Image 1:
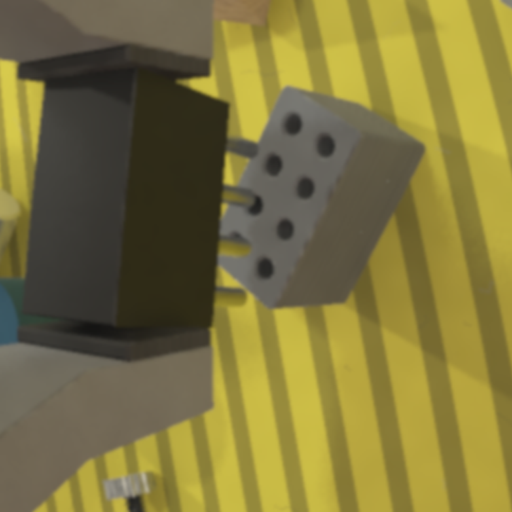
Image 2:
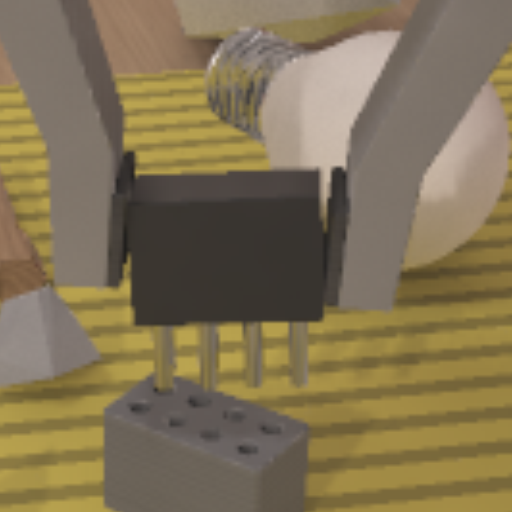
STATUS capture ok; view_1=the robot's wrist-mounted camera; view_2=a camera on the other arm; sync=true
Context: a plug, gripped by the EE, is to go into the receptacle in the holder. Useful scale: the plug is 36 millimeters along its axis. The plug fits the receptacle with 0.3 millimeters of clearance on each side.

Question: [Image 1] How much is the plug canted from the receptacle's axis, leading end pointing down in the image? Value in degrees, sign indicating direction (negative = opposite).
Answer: 4.7
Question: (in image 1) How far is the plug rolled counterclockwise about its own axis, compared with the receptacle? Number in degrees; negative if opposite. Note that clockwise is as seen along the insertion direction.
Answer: 30.4
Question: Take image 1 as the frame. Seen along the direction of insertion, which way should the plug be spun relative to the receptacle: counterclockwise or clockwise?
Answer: It should be spun clockwise.
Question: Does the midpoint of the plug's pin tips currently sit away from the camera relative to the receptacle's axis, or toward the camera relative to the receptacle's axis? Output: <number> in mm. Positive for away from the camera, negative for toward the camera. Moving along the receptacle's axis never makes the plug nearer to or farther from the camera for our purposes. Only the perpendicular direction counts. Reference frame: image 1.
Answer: 2.4
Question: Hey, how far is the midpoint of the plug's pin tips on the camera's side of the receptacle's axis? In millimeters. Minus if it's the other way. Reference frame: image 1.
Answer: -2.4
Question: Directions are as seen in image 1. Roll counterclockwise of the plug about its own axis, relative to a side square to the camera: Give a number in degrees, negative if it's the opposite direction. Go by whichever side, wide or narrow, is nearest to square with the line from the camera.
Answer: 7.5
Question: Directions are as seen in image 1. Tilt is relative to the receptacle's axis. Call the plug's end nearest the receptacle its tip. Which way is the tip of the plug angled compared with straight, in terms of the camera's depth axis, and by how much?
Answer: Away from the camera, 8.3°
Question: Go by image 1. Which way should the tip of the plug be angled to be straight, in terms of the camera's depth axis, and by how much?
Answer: Toward the camera, 8.3°
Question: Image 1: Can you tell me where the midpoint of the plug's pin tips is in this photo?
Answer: (224, 222)
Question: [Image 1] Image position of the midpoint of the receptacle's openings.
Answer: (277, 197)
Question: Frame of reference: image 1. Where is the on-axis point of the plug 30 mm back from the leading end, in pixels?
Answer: (103, 199)
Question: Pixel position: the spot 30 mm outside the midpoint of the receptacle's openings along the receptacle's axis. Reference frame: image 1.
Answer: (148, 186)
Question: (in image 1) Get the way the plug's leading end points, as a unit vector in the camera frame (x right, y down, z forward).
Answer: [0.54, 0.12, 0.83]
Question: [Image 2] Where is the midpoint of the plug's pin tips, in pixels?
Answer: (232, 376)
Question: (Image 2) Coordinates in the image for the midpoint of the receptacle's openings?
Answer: (205, 416)
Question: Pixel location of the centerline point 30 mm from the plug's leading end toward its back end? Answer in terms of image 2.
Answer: (225, 216)
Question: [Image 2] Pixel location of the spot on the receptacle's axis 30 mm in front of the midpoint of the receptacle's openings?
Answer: (209, 272)
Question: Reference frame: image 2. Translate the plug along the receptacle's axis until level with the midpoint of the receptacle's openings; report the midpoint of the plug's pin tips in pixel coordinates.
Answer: (230, 425)
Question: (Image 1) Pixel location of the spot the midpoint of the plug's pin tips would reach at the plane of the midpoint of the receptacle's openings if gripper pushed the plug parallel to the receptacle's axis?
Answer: (265, 224)
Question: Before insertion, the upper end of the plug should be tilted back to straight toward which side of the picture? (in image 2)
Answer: Right
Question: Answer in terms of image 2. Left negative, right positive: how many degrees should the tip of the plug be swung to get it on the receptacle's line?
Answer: -4.1°
